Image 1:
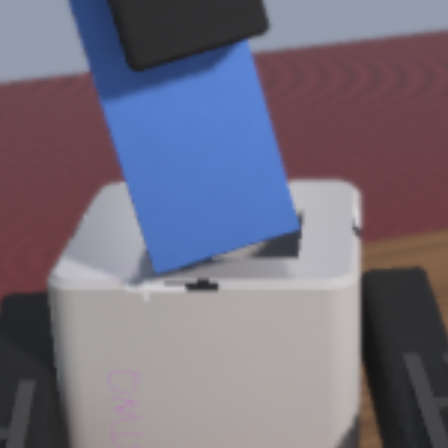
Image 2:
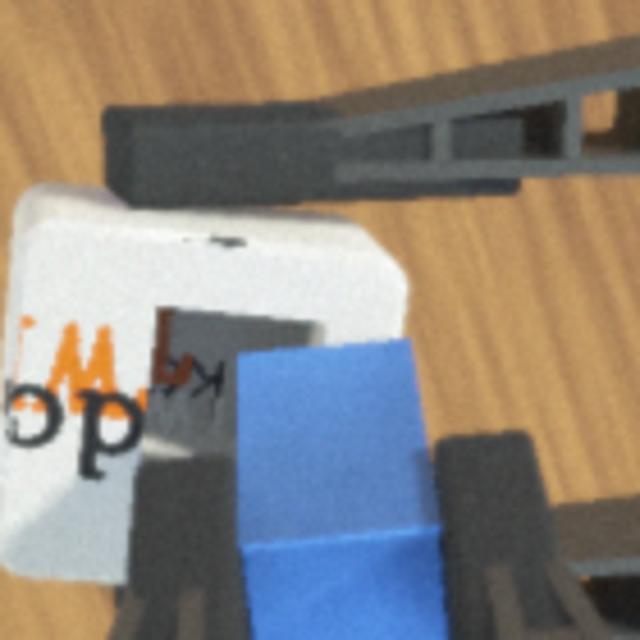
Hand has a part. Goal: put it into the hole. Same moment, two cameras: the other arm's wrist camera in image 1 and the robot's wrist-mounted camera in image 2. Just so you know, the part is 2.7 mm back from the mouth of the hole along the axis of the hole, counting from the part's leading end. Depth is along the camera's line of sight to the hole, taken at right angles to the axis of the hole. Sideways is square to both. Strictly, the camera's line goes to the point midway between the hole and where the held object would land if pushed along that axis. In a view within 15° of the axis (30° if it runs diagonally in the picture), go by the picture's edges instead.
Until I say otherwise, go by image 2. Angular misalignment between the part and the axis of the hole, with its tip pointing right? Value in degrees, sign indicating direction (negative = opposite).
12
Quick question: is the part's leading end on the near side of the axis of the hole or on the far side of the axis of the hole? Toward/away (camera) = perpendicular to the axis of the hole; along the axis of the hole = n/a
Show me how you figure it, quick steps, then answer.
Image 2: tip at (332, 419), hole at (233, 397)
Image 1: tip at (219, 237), hole at (233, 233)
Let g be the gap along the axis, d the offset away from image 2's camera, and s the offset to the right in image 2
s ≈ 7.1 mm
In image 2 it looks 5.4 mm out along the axis: 0.27 g + 0.96 d - 0.07 s = 5.4
In image 1 it looks -0.4 mm out along the axis: 0.94 g - 0.16 d - 0.3 s = -0.4
Solving: g = 2.8 mm, d = 5.4 mm
Answer: Far side
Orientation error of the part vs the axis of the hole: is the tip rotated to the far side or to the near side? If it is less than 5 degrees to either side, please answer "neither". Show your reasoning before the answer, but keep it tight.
Tip at (332, 419)
30 mm back along its center line: (347, 605)
If it were straight, that would be at (392, 522)
The difference has a component of 59.1 px to the far side
At about 12.03 px/mm, that's 59.1 / 12.03 = 4.9 mm
Its tail end leans asin(4.9 / 30) = 9° that way, so its tip points to the near side
Answer: Near side
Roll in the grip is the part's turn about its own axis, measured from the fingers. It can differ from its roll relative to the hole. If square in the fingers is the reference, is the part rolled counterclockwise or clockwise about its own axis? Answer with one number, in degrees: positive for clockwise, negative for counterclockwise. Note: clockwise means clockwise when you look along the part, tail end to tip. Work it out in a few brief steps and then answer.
Across its tip, its midline runs from (247, 428) to (416, 411)
Square in the fingers, that would run from (247, 426) to (416, 412)
So it's rolled about 1° counterclockwise
Answer: -1
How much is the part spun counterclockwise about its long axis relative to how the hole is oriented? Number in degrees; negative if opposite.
14
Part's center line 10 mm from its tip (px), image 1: (192, 148)
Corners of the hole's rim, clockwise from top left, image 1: (173, 211), (304, 210), (298, 257), (155, 258)
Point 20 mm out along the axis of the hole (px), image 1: (225, 58)
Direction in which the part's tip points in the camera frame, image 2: [-0.08, -0.51, 0.86]
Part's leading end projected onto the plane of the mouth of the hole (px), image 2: (327, 411)
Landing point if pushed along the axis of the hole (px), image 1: (220, 261)
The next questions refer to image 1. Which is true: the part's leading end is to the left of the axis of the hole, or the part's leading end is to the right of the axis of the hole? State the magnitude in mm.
1.5 mm left
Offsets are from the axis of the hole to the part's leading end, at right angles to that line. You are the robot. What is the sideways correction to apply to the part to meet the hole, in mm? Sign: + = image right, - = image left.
+1.5 mm
